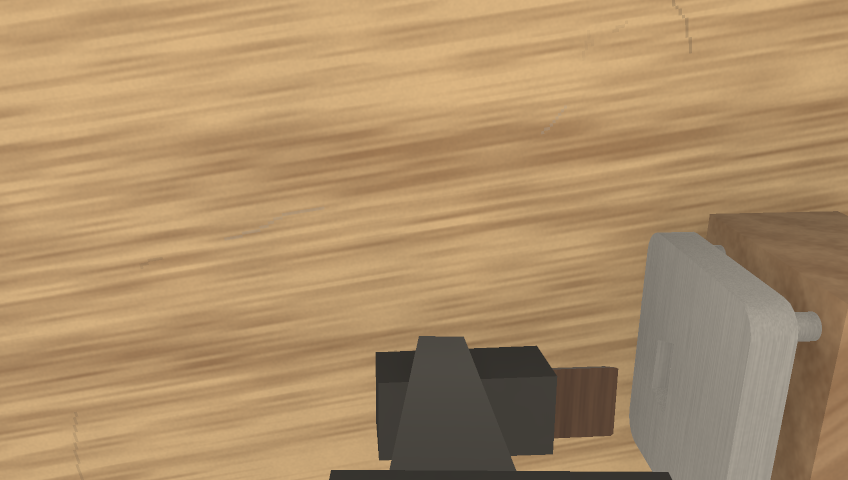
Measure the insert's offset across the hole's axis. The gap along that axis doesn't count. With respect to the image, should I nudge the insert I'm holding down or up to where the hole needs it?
up

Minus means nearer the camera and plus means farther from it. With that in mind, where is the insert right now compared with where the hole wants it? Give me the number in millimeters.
-2 mm

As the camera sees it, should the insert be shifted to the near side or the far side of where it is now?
the far side

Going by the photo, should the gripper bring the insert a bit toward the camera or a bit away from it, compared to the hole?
A bit away from the camera, 2 mm.

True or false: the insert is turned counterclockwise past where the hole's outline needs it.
True

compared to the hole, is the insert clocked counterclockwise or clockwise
counterclockwise

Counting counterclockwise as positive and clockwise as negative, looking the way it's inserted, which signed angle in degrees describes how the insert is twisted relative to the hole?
6°
